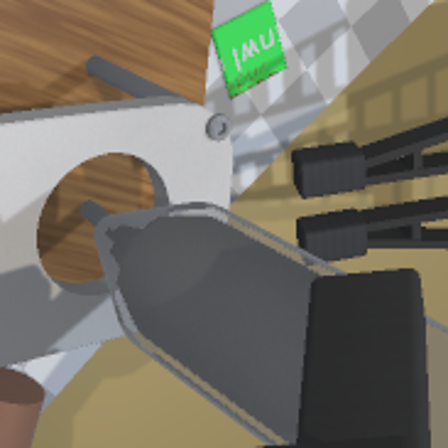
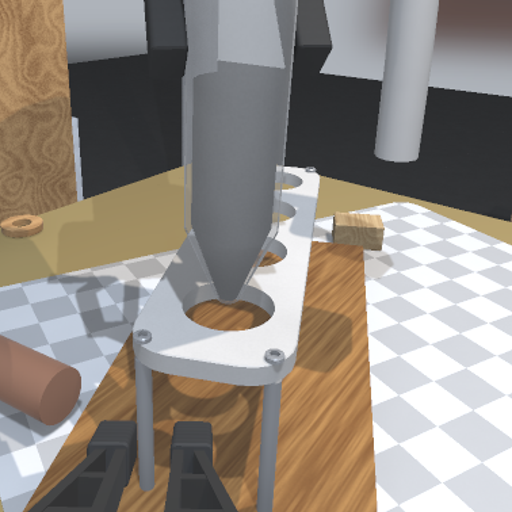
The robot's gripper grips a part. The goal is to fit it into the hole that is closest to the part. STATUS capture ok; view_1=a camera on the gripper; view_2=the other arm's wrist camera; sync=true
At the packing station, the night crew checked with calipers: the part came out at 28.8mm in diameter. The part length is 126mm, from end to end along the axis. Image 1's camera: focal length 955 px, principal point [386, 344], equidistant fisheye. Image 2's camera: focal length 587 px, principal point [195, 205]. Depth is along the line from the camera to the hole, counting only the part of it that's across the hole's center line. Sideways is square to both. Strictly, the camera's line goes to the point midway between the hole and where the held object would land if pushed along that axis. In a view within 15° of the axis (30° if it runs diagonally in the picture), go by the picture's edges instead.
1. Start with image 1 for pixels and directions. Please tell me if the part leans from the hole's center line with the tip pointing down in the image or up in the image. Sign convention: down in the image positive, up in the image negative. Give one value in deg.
+3
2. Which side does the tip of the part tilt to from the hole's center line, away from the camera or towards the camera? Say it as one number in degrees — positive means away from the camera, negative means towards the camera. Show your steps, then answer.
If it were straight, the part would be seen about 36° from end-on
It's seen about 37° from end-on
Its tail end leans 37 - 36 = 1° away from the camera, so its tip points towards the camera
=> -1
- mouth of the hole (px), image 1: [105, 225]
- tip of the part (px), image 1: [109, 231]
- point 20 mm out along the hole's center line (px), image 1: [155, 264]
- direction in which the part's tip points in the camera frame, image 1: [-0.71, -0.41, 0.57]
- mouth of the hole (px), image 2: [228, 304]
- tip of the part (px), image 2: [227, 297]
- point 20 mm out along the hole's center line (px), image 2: [229, 249]
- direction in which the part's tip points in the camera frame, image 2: [-0.02, 0.91, 0.42]
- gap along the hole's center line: 2.5 mm
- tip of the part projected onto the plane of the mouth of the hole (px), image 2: [227, 304]
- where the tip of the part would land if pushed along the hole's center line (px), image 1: [104, 227]
